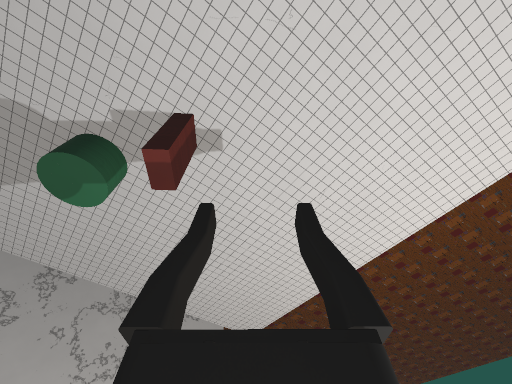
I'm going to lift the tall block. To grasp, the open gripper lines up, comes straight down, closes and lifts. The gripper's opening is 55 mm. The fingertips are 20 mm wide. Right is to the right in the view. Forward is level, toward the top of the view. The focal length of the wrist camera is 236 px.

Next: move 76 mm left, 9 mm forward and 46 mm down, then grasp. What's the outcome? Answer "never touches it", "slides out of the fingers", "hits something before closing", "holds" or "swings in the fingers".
holds
